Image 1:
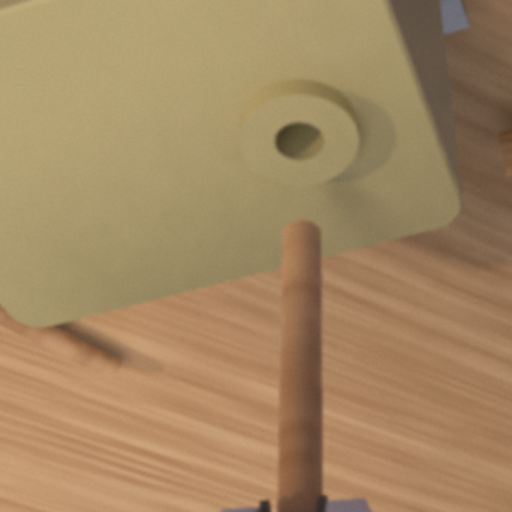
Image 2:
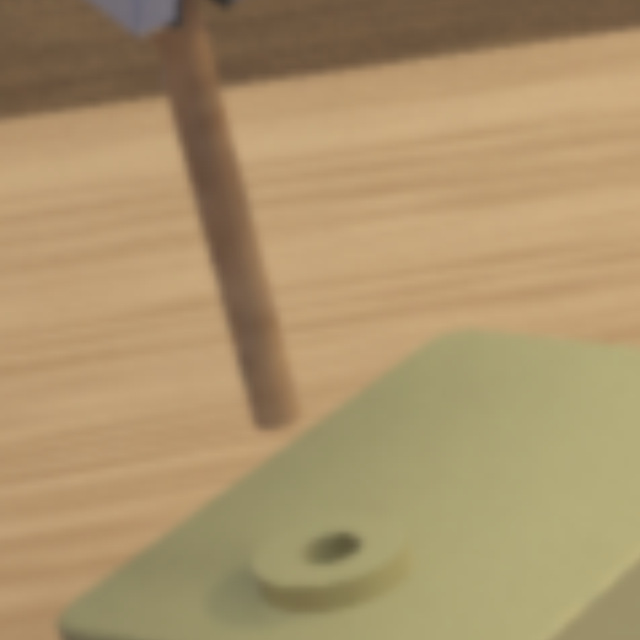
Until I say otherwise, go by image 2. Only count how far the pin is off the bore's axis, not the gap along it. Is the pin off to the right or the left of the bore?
It's off to the left.
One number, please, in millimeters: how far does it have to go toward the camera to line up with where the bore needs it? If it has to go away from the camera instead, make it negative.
+2.1 mm
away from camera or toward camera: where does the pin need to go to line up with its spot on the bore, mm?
toward camera, 2.1 mm
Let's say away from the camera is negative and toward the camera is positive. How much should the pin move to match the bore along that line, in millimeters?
+2.1 mm
